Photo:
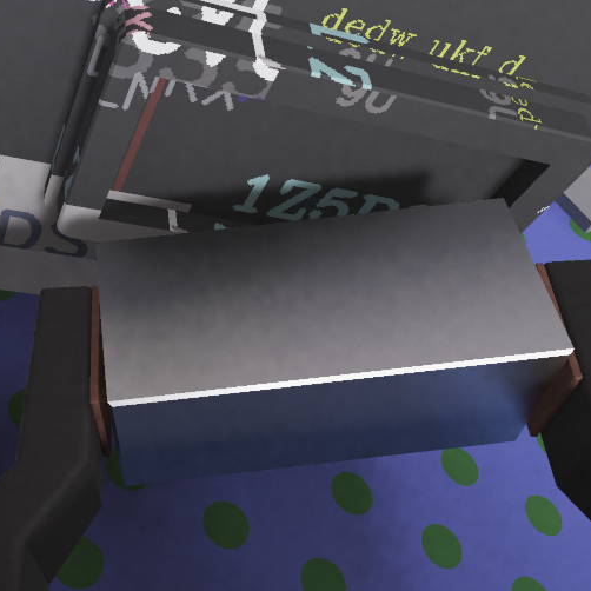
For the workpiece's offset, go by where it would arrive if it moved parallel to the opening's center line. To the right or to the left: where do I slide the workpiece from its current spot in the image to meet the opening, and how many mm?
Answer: To the right, 6.7 mm

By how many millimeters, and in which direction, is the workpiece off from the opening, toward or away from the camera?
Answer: 6.7 mm away from the camera

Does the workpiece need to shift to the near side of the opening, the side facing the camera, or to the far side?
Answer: near

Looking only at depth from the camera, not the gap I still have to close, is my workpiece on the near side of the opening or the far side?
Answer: It's on the far side.

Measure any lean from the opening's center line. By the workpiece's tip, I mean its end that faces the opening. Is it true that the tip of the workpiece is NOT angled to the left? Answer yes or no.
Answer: no

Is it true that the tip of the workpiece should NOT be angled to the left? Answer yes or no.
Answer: yes

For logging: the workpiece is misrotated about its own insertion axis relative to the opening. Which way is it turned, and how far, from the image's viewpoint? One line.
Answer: counterclockwise 21 degrees

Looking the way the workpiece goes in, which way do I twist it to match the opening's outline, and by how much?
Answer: Clockwise, 21°

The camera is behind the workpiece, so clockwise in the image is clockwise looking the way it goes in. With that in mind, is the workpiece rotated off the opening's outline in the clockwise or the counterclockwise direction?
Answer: It's rotated off in the counterclockwise direction.
